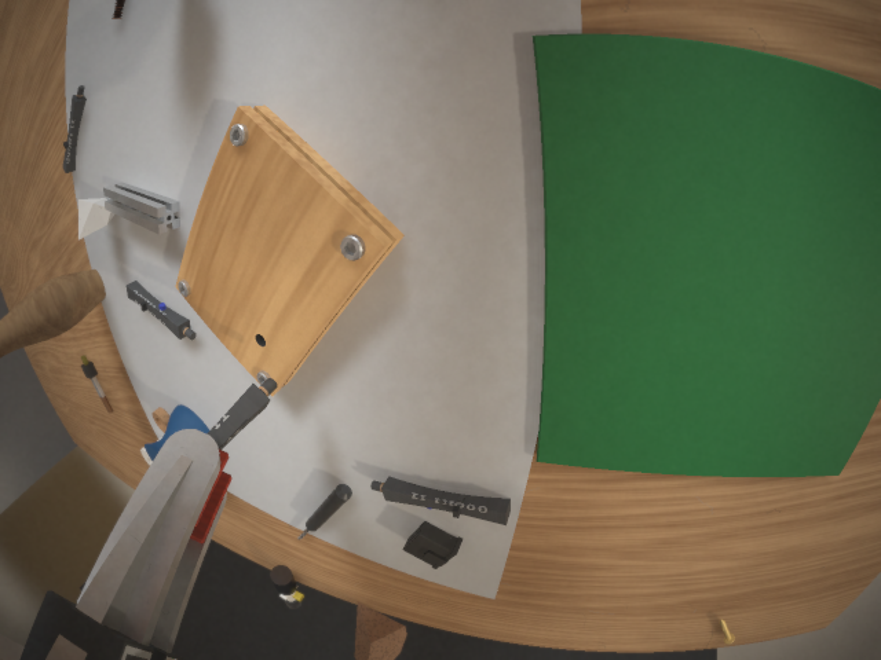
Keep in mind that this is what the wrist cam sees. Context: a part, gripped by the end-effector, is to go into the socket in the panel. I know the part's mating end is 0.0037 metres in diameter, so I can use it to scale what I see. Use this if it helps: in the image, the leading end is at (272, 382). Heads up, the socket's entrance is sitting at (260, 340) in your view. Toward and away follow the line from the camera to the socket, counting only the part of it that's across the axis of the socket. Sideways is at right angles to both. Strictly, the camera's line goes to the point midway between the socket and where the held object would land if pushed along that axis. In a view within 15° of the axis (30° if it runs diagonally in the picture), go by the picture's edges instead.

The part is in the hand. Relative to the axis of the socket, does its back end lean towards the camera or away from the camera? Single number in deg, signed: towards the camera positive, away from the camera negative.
-7
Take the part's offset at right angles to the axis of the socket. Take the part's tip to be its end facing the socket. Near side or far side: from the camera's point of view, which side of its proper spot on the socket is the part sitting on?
Near side
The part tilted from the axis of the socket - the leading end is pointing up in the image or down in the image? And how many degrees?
Up, 4 degrees
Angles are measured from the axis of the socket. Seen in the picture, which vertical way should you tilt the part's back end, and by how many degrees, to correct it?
Up, 4°
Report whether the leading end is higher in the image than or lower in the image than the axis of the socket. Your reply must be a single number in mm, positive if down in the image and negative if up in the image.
12.2
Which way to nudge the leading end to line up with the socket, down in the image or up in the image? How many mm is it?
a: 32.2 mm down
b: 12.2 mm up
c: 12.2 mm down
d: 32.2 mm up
b
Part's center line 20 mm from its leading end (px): (226, 429)
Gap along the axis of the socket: 9.7 mm
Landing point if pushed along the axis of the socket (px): (293, 365)
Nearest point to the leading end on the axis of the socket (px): (239, 355)
